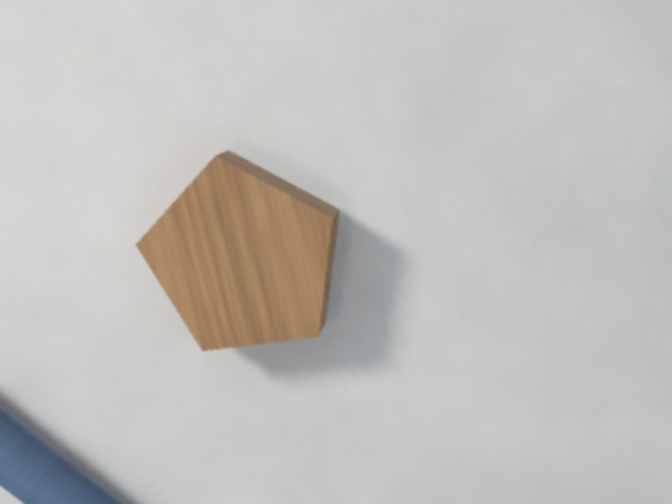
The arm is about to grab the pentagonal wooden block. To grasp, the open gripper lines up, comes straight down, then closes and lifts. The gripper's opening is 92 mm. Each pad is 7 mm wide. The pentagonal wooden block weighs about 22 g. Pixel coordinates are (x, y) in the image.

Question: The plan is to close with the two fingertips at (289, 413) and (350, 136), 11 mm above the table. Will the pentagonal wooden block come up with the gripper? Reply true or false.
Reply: true
